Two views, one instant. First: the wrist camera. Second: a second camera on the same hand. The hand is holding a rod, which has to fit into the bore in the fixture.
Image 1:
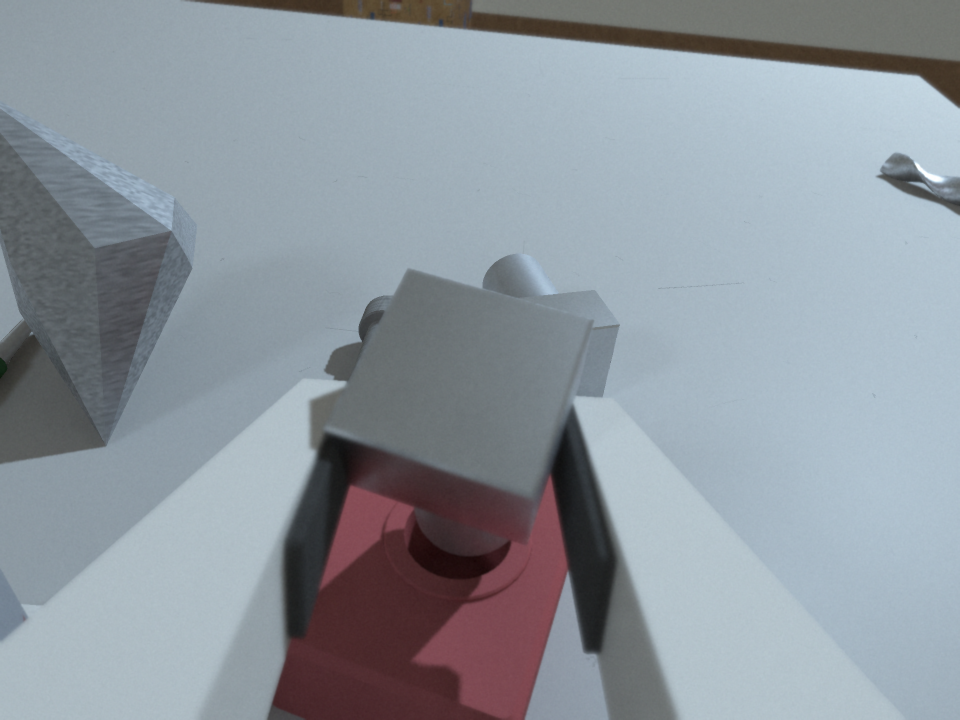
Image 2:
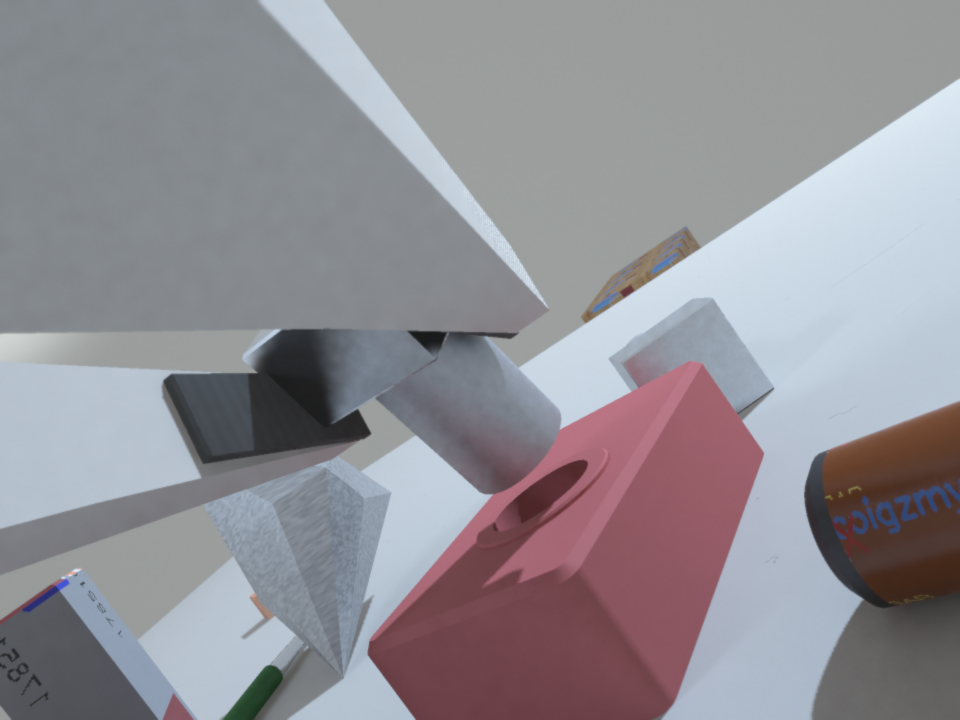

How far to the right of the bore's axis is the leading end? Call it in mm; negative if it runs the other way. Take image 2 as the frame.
1.5

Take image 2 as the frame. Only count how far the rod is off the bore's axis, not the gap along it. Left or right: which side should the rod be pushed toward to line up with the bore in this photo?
left

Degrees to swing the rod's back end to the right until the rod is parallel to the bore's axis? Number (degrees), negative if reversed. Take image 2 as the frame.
10.0

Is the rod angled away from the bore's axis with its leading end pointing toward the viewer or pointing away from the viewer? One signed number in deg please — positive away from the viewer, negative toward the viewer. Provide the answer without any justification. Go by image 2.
16.7

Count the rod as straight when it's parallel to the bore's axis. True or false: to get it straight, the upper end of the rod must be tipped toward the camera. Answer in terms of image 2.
False
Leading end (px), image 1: (469, 501)
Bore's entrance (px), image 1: (458, 533)
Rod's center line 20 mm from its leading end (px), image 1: (467, 456)
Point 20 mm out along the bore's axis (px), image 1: (464, 462)
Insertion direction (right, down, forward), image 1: [-0.07, 0.78, 0.62]
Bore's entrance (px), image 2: (540, 494)
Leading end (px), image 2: (516, 447)
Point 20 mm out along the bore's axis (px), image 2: (476, 405)
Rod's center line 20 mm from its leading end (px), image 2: (440, 375)
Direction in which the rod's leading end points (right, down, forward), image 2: [0.67, 0.66, 0.34]
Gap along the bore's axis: 9.6 mm
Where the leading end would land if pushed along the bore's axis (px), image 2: (547, 490)
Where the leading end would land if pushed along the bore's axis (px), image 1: (466, 533)

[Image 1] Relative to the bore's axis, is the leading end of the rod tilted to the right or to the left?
Right

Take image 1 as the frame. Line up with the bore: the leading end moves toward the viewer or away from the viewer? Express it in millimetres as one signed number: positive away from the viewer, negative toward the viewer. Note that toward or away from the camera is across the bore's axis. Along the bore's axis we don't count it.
-0.1

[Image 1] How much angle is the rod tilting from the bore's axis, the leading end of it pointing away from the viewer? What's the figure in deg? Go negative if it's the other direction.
19.2
